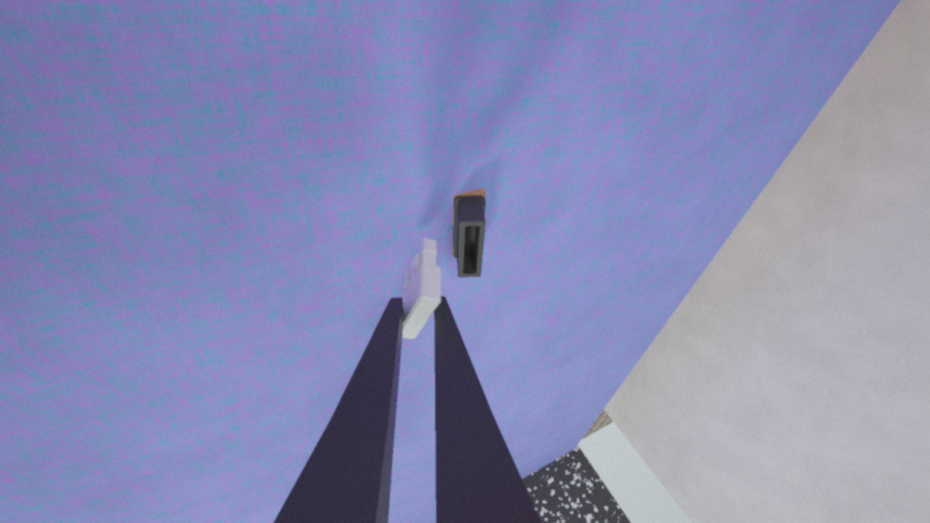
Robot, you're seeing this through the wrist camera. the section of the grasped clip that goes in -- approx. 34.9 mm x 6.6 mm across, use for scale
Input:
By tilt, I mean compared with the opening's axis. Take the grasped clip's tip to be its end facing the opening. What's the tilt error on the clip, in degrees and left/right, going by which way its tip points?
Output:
2.0° right
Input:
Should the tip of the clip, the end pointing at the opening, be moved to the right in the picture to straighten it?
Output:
No
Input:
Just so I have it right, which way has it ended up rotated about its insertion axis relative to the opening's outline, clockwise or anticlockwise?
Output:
Clockwise
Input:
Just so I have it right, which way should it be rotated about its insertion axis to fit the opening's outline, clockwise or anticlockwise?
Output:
Anticlockwise
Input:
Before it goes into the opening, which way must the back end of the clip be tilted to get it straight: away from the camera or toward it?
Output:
The back end must be tilted 8.2° toward the camera.
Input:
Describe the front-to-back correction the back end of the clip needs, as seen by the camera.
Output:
Leaning toward the camera
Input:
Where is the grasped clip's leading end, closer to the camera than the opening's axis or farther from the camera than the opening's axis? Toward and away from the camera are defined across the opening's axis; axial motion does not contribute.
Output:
Closer
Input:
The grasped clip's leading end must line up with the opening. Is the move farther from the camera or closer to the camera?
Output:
Farther
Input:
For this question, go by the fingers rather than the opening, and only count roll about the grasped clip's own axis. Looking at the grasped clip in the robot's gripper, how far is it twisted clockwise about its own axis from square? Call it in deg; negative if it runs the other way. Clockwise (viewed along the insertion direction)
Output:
20.6
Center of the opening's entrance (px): [471, 251]
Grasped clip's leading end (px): [420, 258]
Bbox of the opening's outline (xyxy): [462, 225, 480, 274]
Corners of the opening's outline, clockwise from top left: [464, 226], [480, 225], [476, 273], [462, 274]
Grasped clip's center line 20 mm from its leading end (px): [418, 291]
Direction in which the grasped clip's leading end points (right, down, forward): [-0.03, -0.80, 0.60]
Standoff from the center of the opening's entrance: 13.0 mm
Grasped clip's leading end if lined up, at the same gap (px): [473, 268]
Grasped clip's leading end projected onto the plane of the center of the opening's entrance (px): [420, 240]
